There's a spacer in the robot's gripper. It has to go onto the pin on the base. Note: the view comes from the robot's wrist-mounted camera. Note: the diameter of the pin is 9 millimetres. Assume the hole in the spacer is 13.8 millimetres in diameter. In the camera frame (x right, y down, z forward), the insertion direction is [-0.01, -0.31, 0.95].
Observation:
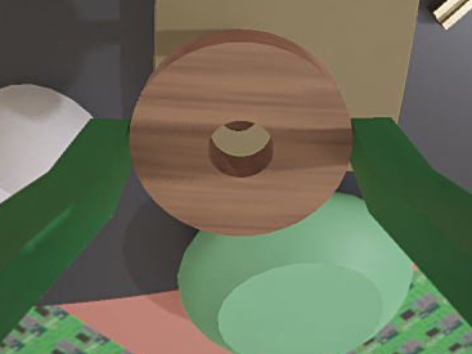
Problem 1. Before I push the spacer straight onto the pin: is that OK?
Yes. It's lined up and straight, so push it straight on.
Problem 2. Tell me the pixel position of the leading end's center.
(240,130)
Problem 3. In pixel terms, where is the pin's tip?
(238,114)
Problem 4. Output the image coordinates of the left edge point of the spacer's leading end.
(137,129)
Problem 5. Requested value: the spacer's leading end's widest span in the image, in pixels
207 px
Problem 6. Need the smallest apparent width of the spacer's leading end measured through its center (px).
183 px
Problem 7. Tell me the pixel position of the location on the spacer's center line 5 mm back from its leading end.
(240,141)
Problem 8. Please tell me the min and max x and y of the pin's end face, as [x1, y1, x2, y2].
[219, 96, 257, 131]
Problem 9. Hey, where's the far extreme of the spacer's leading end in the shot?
(240,213)
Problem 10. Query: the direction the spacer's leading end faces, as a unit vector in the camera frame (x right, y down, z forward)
[-0.01, -0.32, 0.95]
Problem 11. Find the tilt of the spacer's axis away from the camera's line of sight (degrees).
28 degrees
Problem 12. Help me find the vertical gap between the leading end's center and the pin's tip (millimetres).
5.3 mm
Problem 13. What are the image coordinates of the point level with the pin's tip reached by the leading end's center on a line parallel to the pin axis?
(240,119)
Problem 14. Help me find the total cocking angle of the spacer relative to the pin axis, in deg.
0 degrees
